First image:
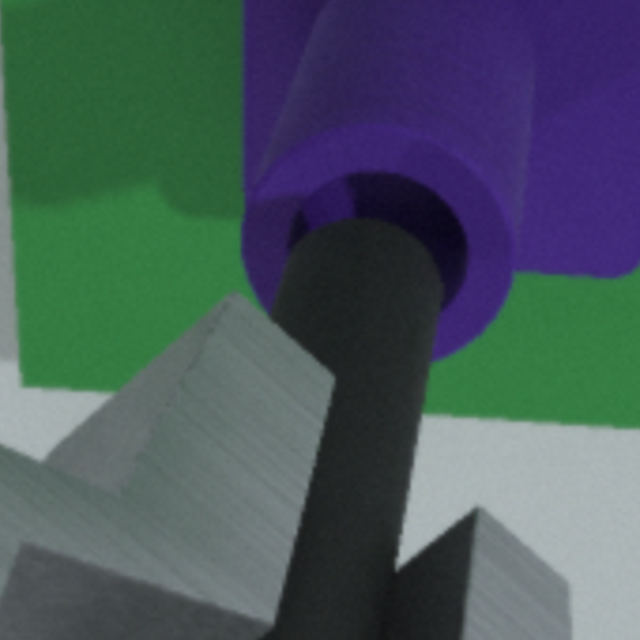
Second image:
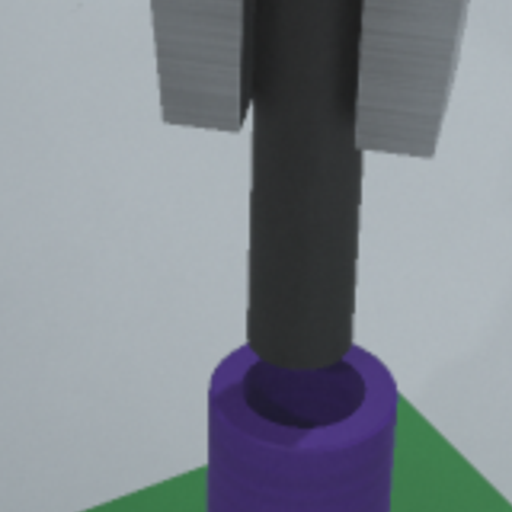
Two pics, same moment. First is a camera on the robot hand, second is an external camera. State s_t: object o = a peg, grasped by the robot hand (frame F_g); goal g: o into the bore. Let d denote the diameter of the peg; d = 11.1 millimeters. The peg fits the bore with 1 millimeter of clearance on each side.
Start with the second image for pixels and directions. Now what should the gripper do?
It's lined up and straight, so push it straight in.
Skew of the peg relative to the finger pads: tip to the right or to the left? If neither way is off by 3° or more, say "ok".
ok
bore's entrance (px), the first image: (378,253)
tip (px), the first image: (362,289)
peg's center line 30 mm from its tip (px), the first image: (300,540)
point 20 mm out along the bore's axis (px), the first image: (344,396)
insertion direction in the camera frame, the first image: [0.00, -0.44, 0.90]
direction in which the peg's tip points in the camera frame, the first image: [0.00, -0.44, 0.90]
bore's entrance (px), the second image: (303,388)
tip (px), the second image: (299,336)
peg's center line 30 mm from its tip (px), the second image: (310,93)
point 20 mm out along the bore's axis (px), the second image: (310,234)
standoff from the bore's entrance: 6.7 mm
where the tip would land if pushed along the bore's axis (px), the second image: (297,386)
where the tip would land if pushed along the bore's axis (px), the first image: (372,246)
